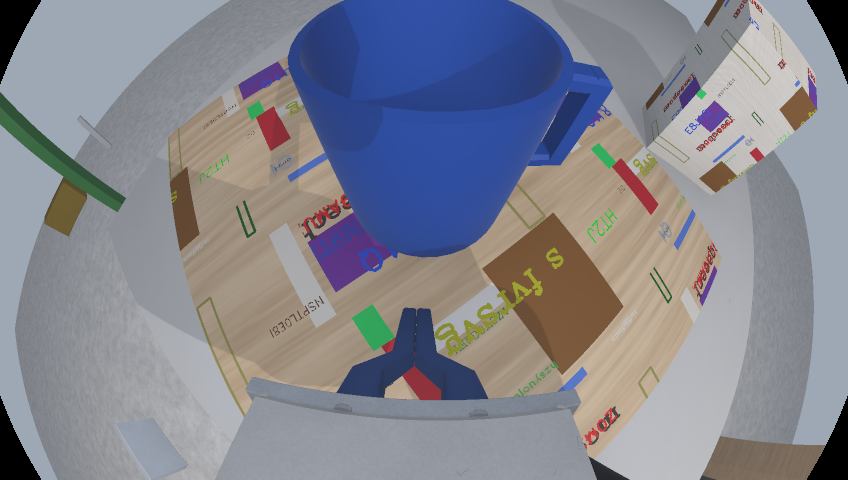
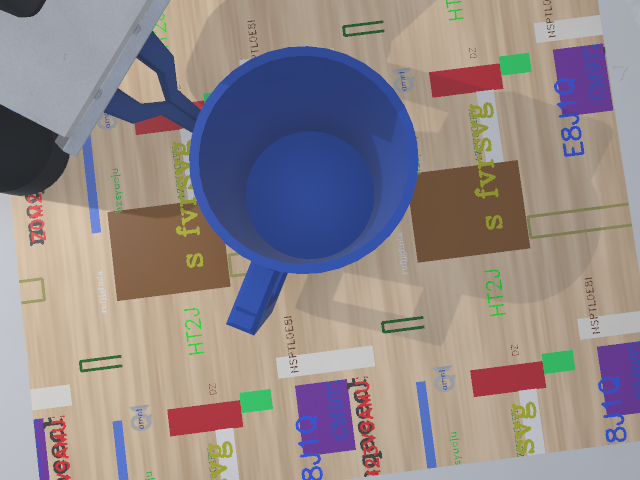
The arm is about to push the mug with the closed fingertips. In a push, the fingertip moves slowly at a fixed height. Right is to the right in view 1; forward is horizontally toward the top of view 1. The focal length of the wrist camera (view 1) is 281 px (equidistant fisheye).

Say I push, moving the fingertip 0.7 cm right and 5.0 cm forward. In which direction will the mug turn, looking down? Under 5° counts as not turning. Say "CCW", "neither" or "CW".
neither

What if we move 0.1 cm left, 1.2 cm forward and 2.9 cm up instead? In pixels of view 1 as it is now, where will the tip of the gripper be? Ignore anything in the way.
(411, 275)

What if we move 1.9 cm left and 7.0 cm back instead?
(372, 469)
